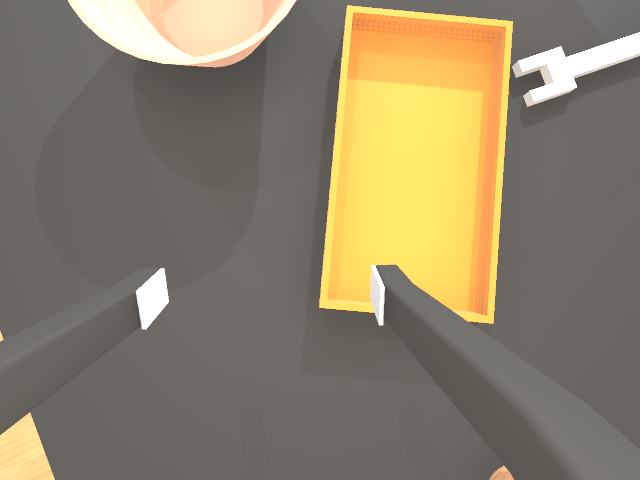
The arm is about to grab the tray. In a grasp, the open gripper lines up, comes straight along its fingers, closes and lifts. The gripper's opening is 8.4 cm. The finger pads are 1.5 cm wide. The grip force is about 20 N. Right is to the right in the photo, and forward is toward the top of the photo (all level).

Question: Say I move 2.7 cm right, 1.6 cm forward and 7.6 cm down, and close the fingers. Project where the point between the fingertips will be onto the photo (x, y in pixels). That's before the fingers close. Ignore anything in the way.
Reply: (327, 250)

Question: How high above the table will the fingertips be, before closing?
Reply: 1.1 cm

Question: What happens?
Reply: It's held firmly, and lifts cleanly.

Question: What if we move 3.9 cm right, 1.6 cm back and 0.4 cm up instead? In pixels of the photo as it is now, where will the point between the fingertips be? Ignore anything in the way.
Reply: (363, 324)

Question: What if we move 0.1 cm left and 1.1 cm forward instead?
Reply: (267, 257)

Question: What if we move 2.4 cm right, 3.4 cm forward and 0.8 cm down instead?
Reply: (326, 205)

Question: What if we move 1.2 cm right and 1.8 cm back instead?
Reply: (297, 328)

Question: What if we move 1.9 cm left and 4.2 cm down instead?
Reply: (242, 278)

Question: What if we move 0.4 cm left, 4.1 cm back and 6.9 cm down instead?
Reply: (276, 346)

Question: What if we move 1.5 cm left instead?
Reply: (231, 283)

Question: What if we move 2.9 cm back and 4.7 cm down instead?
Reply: (279, 332)
